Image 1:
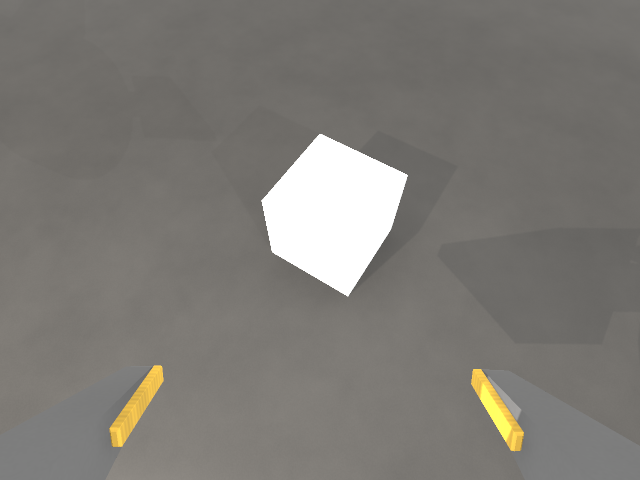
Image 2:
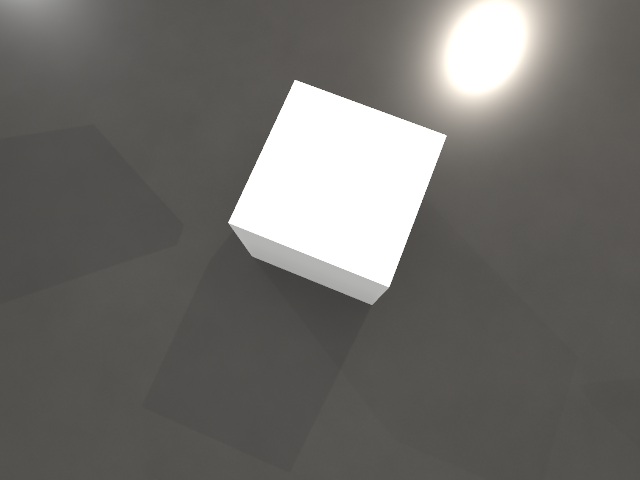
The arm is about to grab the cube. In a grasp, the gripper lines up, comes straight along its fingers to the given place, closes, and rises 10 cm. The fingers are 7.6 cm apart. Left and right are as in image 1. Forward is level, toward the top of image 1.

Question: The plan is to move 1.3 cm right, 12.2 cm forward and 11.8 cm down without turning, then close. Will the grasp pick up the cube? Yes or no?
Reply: No

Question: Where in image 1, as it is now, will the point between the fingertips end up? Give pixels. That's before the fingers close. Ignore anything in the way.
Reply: [336, 219]

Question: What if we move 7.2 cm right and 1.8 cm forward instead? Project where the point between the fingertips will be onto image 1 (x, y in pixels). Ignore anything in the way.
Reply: [584, 305]

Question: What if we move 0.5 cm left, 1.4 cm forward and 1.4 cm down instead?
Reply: [301, 334]

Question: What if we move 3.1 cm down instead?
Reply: [316, 395]

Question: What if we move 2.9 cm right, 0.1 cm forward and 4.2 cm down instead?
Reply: [402, 395]

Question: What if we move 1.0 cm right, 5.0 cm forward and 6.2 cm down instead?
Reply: [339, 286]

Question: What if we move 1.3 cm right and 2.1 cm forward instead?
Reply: [365, 293]

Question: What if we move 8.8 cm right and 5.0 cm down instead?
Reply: [564, 403]
